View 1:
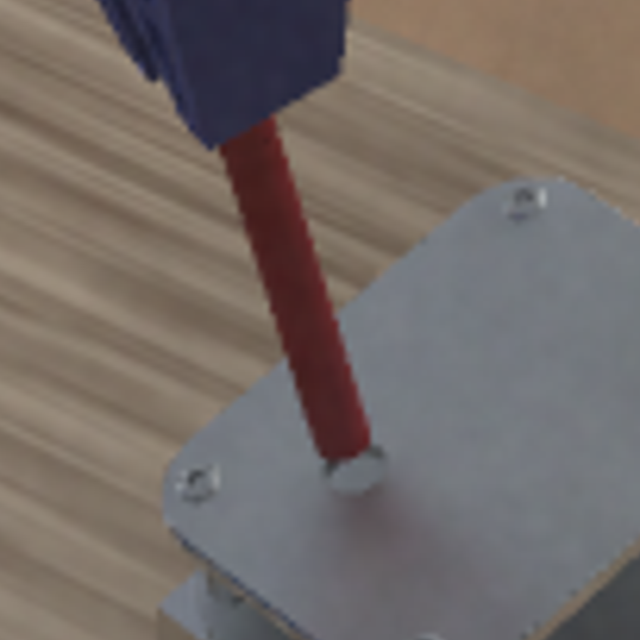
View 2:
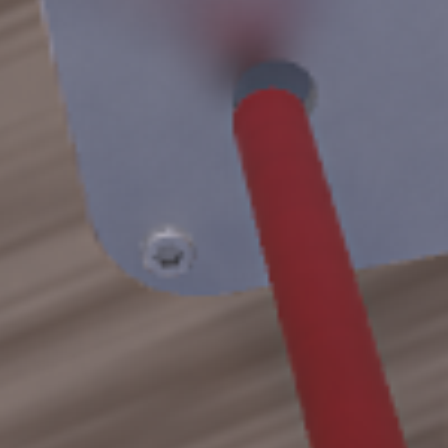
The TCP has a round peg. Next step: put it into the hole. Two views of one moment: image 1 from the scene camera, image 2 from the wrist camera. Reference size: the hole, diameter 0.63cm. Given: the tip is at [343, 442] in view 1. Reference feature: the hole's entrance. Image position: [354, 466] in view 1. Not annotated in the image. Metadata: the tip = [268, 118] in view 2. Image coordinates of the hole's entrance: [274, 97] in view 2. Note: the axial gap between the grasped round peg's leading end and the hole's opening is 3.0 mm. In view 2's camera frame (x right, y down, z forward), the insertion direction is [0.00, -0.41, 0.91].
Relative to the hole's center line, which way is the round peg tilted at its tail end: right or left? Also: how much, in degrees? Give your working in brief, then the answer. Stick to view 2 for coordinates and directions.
Tip at [268, 118]
30 mm back along its center line: [333, 357]
If it were straight, that would be at [333, 357]
The difference has a component of 0.0 px right
At about 16.06 px/mm, that's 0.0 / 16.06 = 0.0 mm
Its tail end leans asin(0.0 / 30) = 0° that way
Final answer: 0 deg

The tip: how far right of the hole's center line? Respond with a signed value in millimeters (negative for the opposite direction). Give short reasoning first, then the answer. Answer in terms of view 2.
Tip at [268, 118], hole at [274, 97]
Gap along the axis ≈ 3.0 mm
Pushed straight in, it lands at [263, 98]
Its miss has a component of 11.2 px left
Scale that way ≈ 13.6 px/mm
Offset = 11.2 / 13.6 = 0.8 mm
Final answer: -0.8
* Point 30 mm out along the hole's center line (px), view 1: [291, 266]
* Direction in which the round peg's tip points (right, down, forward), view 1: [0.21, 0.65, 0.73]
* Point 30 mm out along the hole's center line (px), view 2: [339, 328]
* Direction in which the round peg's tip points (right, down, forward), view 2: [0.00, -0.41, 0.91]
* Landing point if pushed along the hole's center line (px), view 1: [349, 461]
